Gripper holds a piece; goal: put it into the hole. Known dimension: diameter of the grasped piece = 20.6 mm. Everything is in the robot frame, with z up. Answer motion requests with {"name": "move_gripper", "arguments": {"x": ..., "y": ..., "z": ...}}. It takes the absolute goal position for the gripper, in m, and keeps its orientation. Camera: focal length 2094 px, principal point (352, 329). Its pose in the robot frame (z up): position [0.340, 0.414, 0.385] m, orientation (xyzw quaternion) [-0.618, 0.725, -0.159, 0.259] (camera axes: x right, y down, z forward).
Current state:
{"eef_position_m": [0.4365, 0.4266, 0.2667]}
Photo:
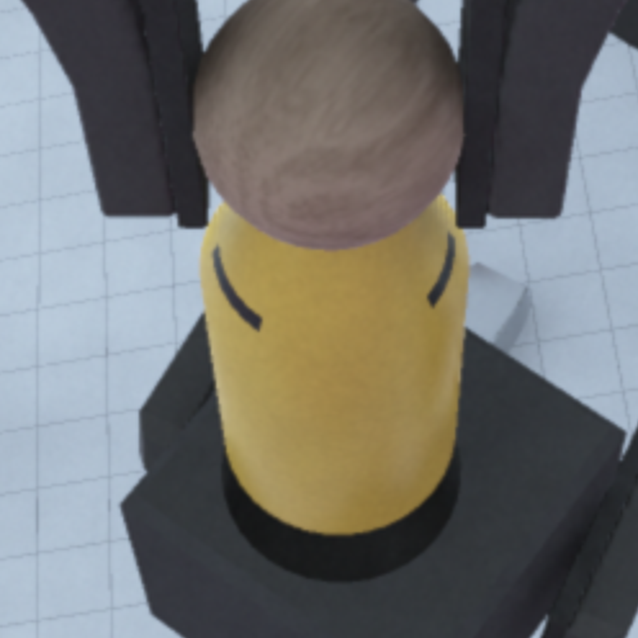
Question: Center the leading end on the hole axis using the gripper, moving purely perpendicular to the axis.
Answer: {"name": "move_gripper", "arguments": {"x": 0.4365, "y": 0.4266, "z": 0.2667}}

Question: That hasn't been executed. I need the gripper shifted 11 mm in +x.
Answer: {"name": "move_gripper", "arguments": {"x": 0.4475, "y": 0.4266, "z": 0.2667}}
